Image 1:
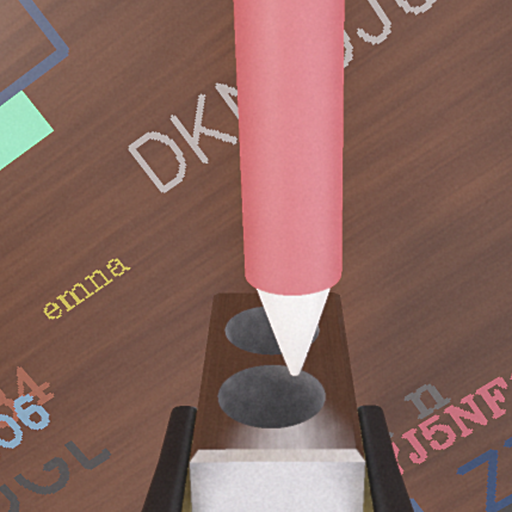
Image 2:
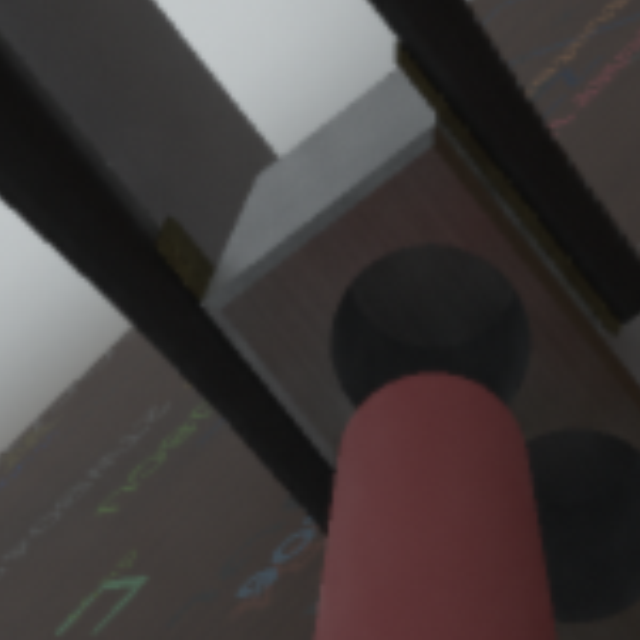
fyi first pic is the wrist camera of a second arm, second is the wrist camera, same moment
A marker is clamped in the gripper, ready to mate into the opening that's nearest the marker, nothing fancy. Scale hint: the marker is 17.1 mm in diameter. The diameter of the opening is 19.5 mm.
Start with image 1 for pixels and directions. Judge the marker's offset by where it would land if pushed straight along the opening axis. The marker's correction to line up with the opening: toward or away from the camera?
Toward

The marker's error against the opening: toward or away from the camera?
Away

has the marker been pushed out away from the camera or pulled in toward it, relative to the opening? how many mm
pushed out away from the camera, 5.9 mm

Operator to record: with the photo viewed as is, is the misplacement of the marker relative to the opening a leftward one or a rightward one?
Rightward

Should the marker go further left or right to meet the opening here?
left

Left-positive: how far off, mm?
-4.3 mm
